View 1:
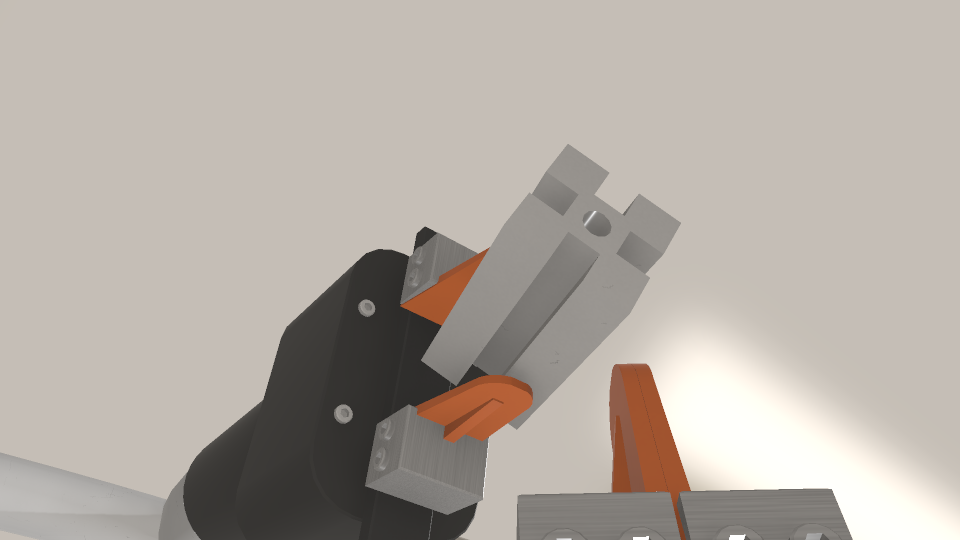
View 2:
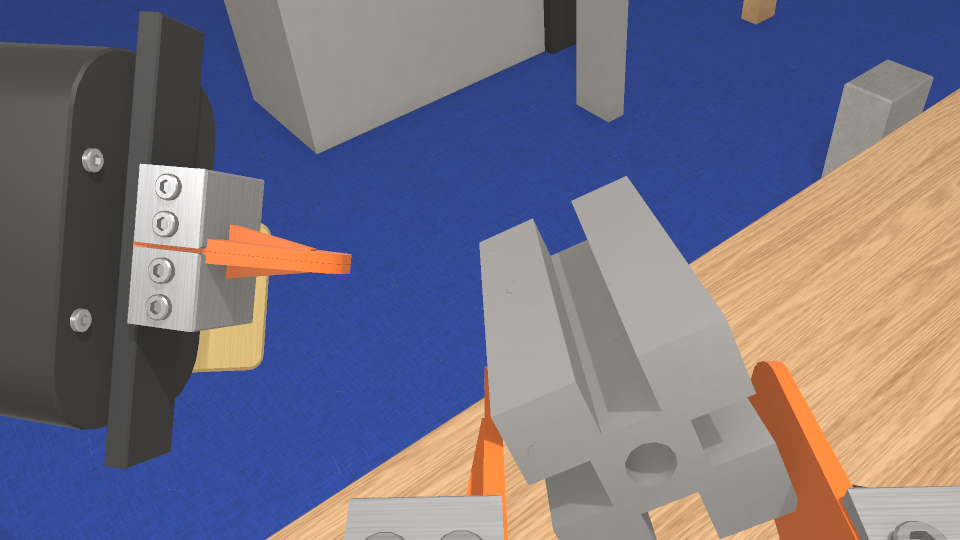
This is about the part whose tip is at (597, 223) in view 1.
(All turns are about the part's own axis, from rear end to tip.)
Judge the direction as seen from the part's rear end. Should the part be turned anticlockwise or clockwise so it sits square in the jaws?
clockwise

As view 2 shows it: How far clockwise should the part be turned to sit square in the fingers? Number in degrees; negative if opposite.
24
